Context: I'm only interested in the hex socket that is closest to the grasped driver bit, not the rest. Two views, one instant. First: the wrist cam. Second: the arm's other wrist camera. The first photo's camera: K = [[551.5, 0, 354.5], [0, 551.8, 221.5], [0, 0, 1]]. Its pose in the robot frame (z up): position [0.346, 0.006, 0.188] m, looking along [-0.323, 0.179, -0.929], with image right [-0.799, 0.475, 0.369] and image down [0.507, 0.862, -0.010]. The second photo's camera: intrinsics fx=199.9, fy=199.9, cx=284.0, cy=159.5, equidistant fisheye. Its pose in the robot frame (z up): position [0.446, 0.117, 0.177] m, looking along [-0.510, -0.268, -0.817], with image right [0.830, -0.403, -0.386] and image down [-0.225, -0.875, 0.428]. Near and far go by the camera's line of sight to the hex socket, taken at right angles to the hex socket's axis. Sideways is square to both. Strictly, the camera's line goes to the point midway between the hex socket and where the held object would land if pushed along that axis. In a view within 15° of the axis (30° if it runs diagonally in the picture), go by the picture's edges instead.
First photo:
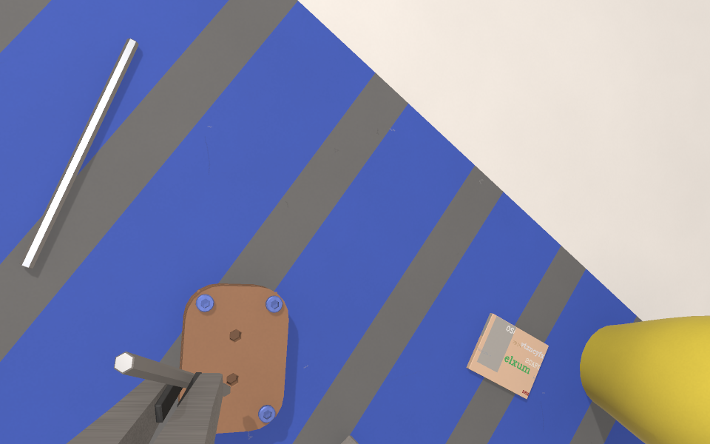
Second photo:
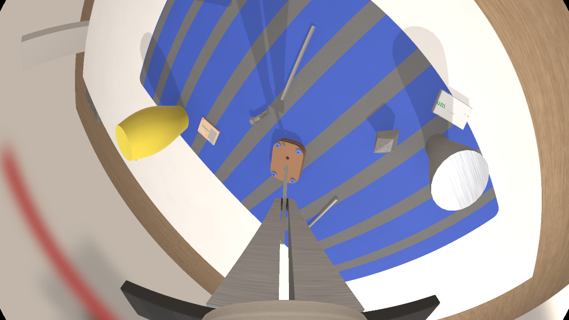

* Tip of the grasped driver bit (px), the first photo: (225, 390)
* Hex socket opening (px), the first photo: (232, 380)
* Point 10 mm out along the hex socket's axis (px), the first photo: (238, 388)
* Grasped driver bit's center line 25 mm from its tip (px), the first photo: (203, 384)
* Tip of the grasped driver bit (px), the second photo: (286, 166)
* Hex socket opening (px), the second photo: (287, 157)
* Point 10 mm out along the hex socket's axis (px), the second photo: (283, 162)
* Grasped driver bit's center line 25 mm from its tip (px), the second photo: (285, 188)
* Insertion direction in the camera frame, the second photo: [0.39, -0.43, 0.82]
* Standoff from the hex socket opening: 14.1 mm
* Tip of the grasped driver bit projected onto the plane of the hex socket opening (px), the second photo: (291, 159)
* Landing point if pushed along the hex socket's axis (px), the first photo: (218, 378)
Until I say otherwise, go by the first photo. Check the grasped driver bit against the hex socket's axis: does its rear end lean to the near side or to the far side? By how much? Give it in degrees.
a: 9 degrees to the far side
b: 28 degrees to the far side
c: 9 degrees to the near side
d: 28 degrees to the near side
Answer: d
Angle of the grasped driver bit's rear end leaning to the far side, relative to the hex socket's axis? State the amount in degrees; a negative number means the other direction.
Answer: -28
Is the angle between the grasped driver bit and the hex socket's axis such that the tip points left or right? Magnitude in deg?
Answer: 8 degrees right
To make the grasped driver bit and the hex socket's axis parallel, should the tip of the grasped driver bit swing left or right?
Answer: Left
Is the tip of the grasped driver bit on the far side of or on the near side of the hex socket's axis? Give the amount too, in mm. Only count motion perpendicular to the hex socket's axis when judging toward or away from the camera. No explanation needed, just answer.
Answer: 3.1 mm to the near side
